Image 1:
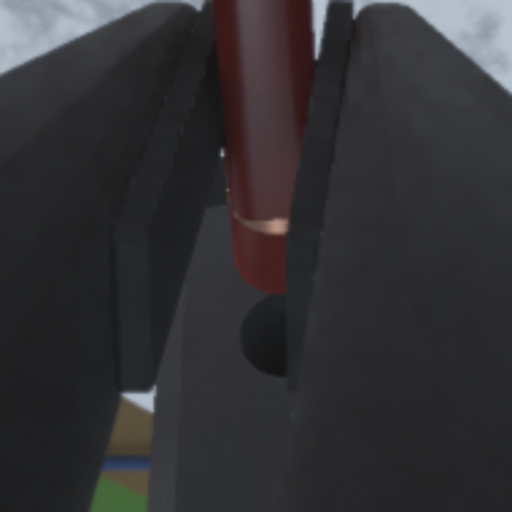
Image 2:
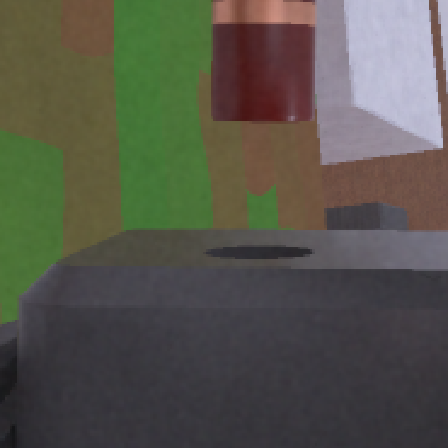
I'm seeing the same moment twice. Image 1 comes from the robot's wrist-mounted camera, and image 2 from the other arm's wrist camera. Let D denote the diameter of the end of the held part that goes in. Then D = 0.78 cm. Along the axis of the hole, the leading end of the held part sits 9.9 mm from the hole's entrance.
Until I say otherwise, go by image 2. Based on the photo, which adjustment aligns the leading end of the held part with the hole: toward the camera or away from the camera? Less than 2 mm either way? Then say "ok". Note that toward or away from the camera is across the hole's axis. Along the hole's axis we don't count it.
ok
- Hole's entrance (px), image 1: (289, 332)
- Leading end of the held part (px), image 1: (283, 254)
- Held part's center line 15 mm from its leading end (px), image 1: (274, 117)
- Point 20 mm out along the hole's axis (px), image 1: (278, 163)
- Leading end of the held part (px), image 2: (262, 120)
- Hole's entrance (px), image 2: (259, 252)
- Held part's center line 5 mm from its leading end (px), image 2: (263, 54)
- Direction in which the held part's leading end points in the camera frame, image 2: [-0.01, 1.00, -0.03]
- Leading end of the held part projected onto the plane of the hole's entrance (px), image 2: (260, 252)
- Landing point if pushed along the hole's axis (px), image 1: (289, 333)
